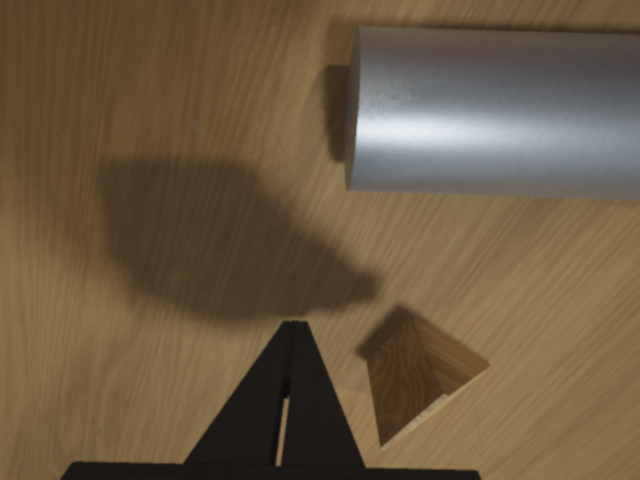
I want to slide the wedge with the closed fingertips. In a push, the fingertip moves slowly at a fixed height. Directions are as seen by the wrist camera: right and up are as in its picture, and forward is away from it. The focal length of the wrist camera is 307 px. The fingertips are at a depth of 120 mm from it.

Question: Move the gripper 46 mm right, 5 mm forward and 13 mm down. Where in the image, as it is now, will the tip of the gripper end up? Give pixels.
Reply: [410, 358]

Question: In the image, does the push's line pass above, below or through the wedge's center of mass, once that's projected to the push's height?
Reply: Above it

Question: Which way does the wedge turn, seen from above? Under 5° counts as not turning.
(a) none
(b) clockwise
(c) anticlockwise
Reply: b
